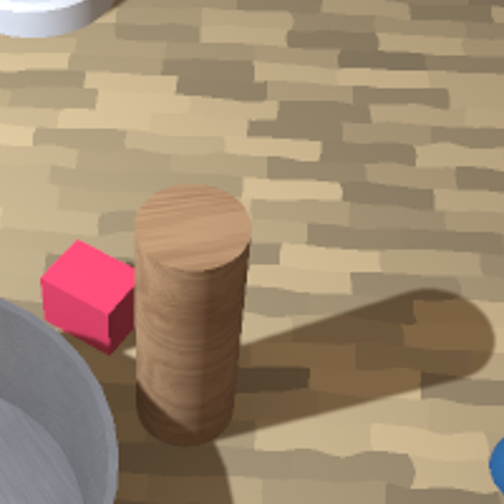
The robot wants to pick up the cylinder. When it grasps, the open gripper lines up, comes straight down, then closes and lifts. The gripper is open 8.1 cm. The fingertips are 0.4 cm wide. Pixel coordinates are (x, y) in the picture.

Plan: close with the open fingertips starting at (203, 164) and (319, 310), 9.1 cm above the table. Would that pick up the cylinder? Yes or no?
No
